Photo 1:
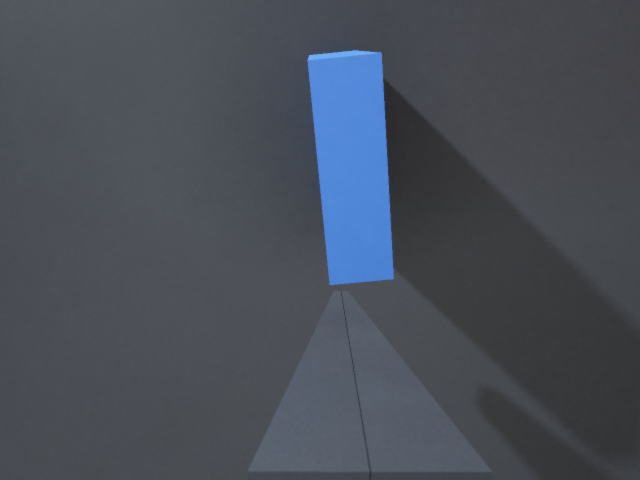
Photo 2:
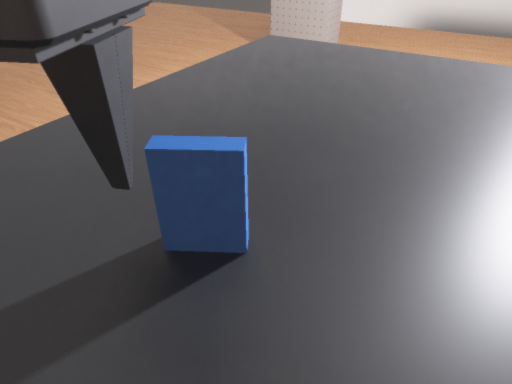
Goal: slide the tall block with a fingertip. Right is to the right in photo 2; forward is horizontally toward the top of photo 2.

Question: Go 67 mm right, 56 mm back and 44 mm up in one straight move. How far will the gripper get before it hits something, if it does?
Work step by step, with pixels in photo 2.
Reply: Path of the gripper's tip: (122, 187) to (217, 174)
Height above the table: 39 mm to 83 mm
After 21 mm, a finger hits the tall block at (149, 141).
Answer: About 21 mm
